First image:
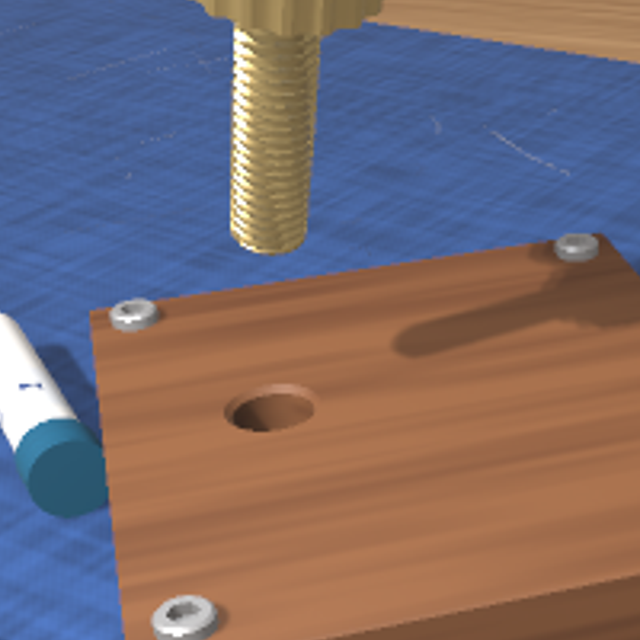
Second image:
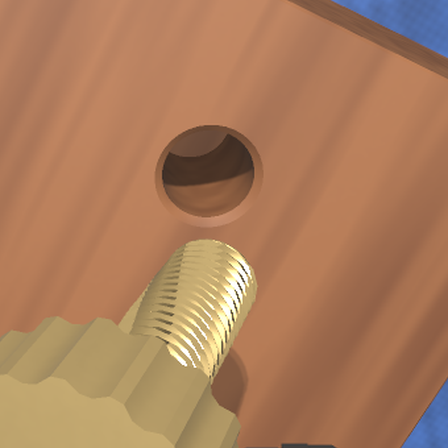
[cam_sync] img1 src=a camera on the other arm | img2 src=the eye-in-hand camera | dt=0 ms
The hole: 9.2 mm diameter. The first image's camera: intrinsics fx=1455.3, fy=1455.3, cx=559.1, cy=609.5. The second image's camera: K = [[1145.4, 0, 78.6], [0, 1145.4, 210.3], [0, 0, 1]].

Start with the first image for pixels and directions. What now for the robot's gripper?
Swing the gripped object's rear end 9 degrees left and 18 degrees away from the camera, pivoting on its tip. Shift the gripped object 2.6 mm left and 0.7 mm away from the camera. Then slide it straight in.
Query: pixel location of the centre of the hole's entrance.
(272, 407)
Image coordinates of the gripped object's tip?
(268, 232)
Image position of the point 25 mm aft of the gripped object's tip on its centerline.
(279, 9)
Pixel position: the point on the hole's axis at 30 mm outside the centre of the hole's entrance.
(227, 141)
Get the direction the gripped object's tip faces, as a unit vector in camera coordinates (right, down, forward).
[-0.19, 0.60, 0.78]
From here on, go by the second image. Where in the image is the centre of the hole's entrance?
(209, 176)
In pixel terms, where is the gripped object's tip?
(210, 281)
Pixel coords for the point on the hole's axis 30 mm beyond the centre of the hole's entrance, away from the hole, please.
(251, 311)
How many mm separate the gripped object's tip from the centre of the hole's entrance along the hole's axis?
20.5 mm
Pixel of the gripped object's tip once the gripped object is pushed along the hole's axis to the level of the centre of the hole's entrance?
(188, 194)
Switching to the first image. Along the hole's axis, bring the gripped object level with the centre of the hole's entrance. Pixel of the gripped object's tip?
(296, 407)
